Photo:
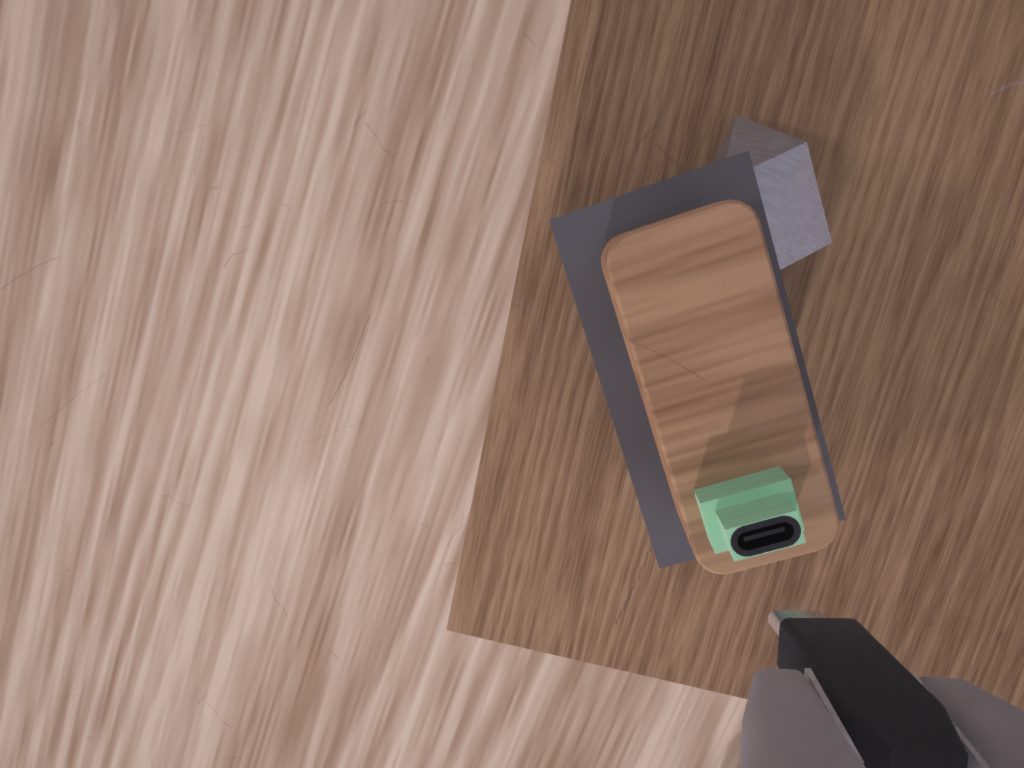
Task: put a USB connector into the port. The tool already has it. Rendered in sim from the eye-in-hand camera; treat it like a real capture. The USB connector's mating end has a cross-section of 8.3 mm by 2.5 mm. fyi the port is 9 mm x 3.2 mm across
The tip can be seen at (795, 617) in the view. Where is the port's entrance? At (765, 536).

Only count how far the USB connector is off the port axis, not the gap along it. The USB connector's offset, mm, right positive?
2.1 mm
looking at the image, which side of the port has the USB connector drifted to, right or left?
right
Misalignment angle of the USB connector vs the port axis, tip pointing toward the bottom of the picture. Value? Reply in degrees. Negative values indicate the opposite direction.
3
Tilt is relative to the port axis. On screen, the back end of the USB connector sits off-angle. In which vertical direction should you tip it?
Down
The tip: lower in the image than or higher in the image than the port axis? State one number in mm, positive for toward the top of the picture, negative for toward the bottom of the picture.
-8.2
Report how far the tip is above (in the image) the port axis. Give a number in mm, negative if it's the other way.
-8.2
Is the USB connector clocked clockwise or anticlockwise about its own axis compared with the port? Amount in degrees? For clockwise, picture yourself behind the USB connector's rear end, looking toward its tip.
19 degrees clockwise
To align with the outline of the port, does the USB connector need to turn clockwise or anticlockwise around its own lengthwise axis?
anticlockwise
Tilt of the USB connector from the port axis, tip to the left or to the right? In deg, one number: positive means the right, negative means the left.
-5
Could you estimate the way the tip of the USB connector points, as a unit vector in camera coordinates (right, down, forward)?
[0.00, -0.15, 0.99]
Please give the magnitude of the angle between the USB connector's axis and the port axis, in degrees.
6
